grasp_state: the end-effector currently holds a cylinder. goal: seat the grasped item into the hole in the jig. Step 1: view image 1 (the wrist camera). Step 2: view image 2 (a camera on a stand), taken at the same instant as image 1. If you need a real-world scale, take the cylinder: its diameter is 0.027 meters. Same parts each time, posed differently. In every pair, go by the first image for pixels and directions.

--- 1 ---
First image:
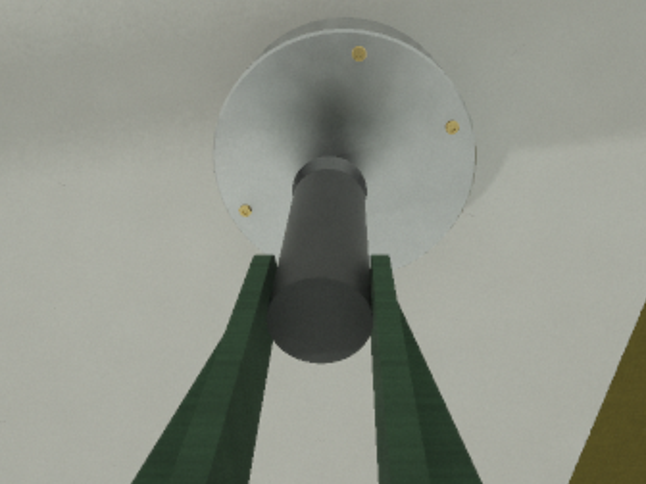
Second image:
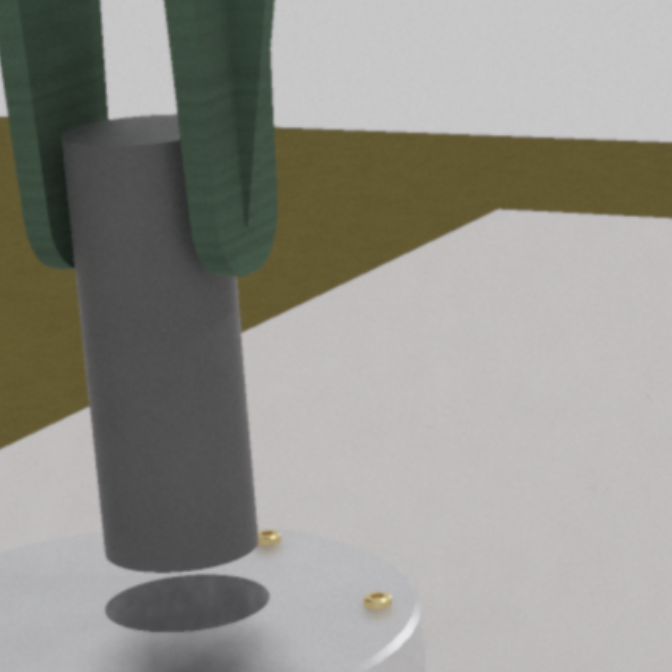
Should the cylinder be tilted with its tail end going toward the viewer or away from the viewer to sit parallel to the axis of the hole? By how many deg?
0°
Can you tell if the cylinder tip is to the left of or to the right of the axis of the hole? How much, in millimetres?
0 mm
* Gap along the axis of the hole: 10 mm

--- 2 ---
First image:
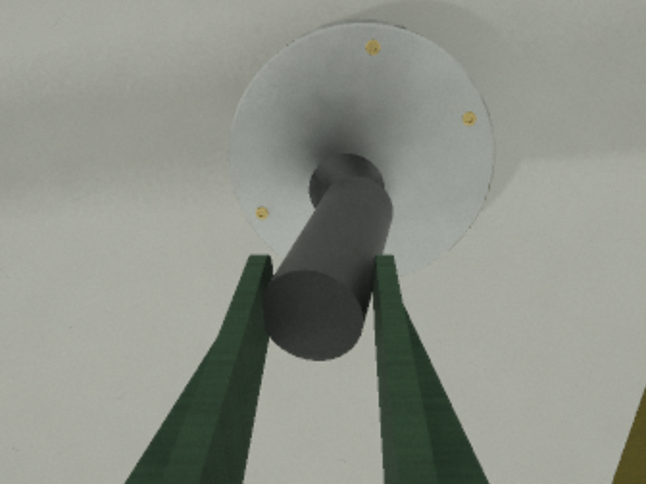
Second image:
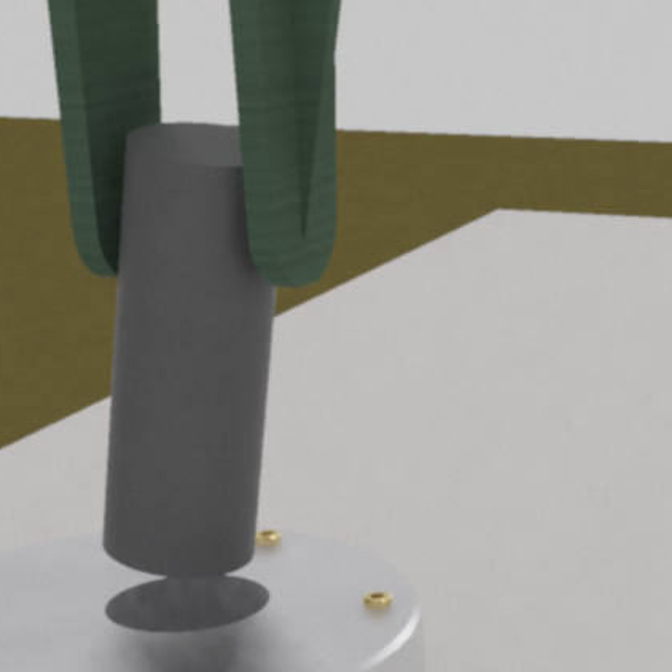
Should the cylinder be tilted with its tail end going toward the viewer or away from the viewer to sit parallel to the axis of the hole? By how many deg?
0°
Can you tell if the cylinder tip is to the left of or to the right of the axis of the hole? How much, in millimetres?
Right, 4 mm
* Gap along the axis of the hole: 8 mm
